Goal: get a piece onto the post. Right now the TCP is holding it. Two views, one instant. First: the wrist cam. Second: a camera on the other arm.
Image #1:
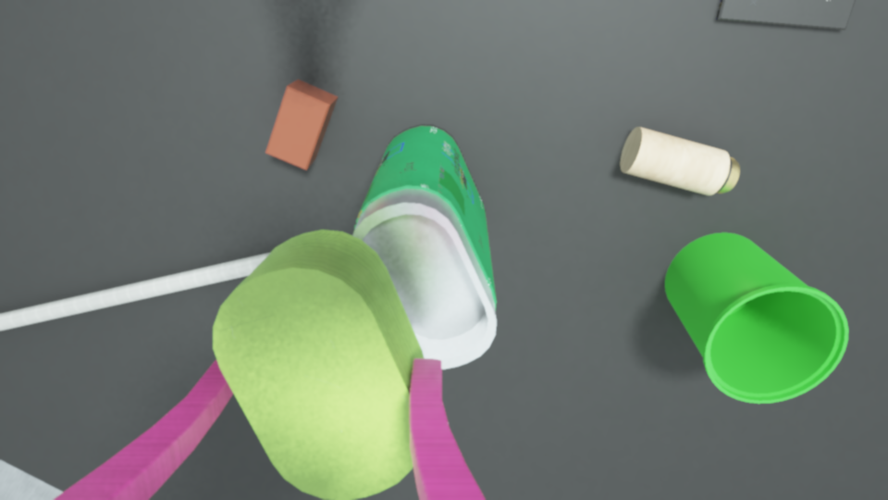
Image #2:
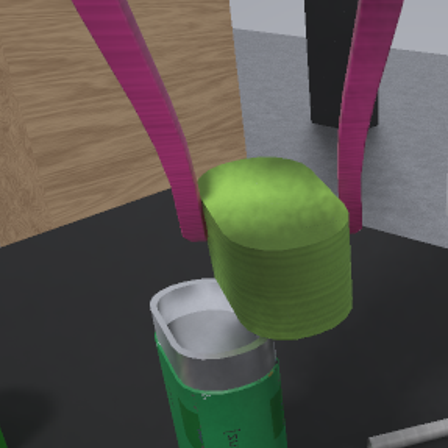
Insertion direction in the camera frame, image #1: [0.02, -0.42, 0.91]
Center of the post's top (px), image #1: [424, 291]
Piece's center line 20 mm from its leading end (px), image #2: [274, 229]
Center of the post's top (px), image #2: [209, 314]
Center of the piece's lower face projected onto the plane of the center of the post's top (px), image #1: [346, 324]
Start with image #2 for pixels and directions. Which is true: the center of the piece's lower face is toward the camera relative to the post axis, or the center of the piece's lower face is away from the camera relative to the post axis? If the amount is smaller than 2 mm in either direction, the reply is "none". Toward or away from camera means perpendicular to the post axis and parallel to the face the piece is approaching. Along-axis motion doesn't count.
Away
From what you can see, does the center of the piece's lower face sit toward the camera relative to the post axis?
No
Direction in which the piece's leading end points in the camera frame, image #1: [0.00, -0.29, 0.96]
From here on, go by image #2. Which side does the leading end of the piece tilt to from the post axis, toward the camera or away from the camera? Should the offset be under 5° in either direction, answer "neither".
Away
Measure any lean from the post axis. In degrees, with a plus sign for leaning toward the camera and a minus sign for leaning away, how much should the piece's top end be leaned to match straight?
-8°
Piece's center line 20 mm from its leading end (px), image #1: [329, 368]
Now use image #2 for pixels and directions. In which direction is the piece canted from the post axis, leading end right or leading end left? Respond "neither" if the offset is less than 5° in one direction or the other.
neither
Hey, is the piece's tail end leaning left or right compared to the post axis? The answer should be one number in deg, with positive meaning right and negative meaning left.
-2
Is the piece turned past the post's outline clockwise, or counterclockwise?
clockwise
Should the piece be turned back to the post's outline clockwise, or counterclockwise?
counterclockwise
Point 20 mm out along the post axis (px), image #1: [420, 332]
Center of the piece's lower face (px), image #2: [281, 284]
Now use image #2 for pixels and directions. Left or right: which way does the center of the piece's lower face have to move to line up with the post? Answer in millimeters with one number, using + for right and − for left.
-23
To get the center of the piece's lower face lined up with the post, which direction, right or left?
Left
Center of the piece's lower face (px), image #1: [343, 332]
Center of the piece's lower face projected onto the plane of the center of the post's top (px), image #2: [282, 295]
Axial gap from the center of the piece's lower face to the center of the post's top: 4 mm
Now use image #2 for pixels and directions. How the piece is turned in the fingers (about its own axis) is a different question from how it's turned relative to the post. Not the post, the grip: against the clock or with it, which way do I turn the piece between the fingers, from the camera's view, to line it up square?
with
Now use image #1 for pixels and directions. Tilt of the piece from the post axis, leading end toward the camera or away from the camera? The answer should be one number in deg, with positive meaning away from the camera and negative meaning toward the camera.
+8
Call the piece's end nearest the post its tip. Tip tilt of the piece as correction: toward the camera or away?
As correction, the tip should be tilted 8° toward the camera.
